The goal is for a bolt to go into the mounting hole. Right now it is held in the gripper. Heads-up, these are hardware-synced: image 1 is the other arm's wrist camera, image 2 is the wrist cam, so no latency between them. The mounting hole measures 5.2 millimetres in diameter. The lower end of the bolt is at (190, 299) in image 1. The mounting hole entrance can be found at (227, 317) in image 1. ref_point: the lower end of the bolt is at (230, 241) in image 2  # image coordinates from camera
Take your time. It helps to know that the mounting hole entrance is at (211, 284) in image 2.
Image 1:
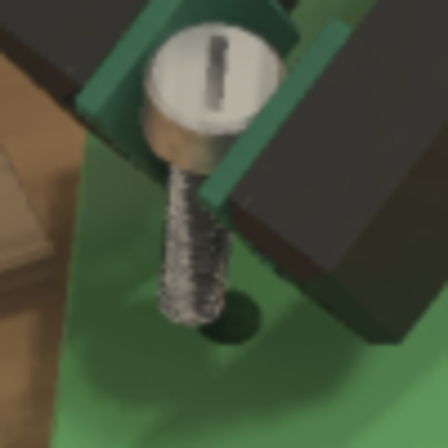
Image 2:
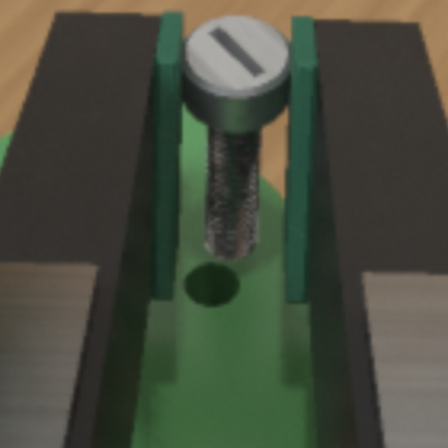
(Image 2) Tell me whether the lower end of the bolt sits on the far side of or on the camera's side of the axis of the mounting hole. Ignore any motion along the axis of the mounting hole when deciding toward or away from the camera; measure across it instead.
Far side
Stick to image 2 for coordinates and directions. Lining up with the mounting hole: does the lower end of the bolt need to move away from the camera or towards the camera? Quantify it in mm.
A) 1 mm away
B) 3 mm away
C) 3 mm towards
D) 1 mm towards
C
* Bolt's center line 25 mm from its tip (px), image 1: (215, 75)
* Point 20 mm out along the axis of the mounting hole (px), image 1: (249, 145)
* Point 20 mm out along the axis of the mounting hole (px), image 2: (214, 140)
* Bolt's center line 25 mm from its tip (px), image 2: (236, 53)
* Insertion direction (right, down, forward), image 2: [-0.04, 0.69, 0.72]
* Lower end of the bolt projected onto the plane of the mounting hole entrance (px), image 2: (230, 262)
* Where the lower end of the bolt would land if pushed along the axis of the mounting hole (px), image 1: (187, 325)
